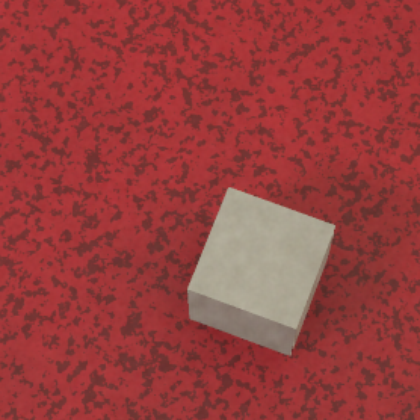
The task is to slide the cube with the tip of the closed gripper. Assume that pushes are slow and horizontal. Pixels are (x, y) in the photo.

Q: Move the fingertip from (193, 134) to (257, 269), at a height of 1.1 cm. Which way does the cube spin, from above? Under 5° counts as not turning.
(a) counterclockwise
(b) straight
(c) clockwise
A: b
